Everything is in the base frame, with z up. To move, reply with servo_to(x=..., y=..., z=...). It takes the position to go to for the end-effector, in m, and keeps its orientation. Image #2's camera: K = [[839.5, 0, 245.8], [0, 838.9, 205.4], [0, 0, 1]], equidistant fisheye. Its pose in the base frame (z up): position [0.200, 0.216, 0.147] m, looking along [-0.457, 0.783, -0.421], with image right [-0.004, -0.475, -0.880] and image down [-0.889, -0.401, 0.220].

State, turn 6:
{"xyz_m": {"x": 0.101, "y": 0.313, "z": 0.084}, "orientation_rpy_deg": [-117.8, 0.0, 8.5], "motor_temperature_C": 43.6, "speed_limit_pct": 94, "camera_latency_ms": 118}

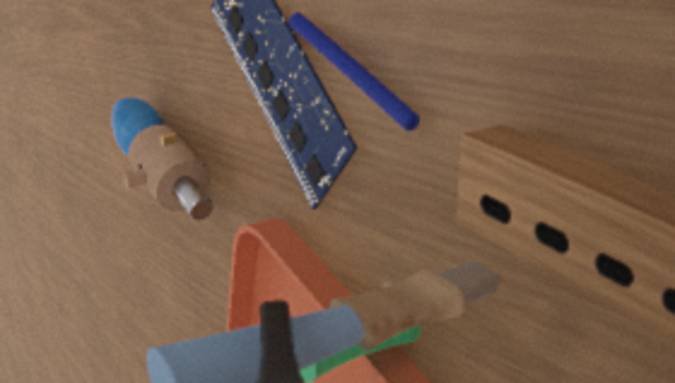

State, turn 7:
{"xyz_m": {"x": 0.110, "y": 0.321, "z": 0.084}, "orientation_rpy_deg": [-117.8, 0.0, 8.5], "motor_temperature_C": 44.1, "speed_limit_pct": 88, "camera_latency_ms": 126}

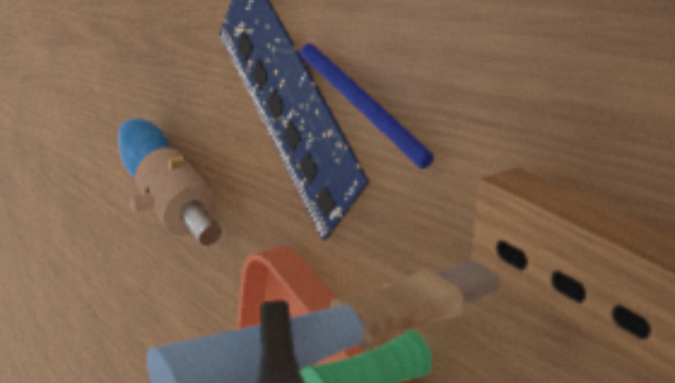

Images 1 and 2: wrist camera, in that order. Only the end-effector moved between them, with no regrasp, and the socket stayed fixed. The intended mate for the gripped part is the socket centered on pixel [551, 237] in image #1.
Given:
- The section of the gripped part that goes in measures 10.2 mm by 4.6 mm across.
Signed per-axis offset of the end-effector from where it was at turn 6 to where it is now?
{"x": 0.009, "y": 0.008, "z": 0.000}
